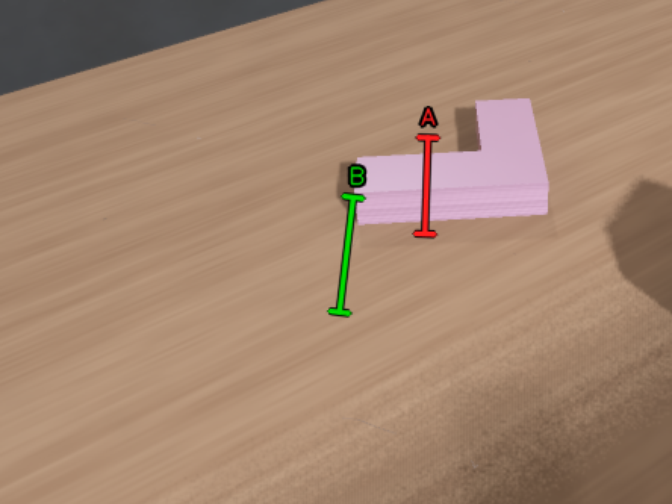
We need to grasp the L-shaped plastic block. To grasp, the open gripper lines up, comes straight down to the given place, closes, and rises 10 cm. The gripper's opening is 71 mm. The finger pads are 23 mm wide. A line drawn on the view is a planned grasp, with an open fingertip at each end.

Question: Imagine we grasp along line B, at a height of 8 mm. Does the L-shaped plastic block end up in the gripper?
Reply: No
